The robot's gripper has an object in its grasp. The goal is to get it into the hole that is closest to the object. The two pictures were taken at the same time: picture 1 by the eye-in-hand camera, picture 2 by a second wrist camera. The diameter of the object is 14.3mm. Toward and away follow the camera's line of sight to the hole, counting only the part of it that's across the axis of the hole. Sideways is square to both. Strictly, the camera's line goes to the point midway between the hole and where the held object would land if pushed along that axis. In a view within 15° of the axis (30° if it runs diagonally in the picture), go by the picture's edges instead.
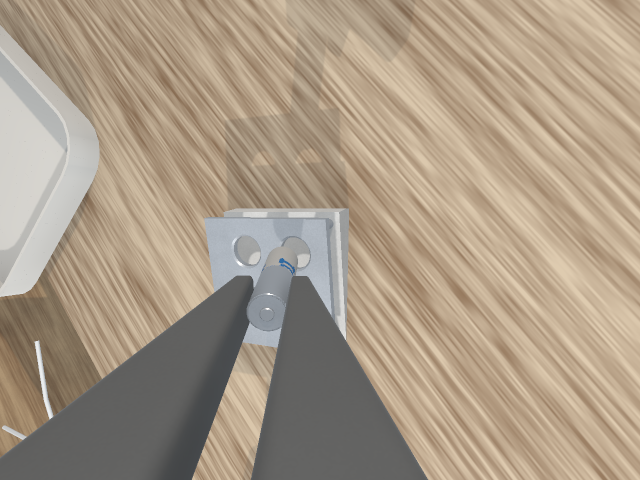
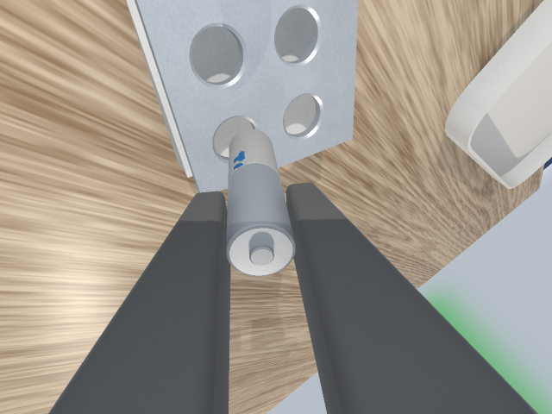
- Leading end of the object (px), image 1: (282, 260)
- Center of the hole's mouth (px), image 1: (293, 253)
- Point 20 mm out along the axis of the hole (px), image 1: (273, 266)
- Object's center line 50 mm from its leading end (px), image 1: (267, 313)
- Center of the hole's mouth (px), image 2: (237, 140)
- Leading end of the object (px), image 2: (251, 149)
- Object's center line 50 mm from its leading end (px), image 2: (261, 253)
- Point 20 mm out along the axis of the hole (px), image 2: (262, 165)
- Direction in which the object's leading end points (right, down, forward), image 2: [-0.12, -0.57, 0.82]
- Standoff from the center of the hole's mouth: 9.8 mm
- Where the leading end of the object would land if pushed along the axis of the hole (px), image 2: (239, 138)
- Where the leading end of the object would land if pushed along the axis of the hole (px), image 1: (292, 255)
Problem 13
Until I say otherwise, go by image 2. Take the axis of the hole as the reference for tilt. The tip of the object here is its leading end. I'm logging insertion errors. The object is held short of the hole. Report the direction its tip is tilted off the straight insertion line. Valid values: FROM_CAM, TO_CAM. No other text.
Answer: FROM_CAM
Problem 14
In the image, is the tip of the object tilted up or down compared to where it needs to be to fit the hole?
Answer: up
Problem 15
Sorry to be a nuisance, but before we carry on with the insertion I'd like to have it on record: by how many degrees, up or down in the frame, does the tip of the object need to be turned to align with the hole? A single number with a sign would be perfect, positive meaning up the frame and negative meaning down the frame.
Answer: -16°
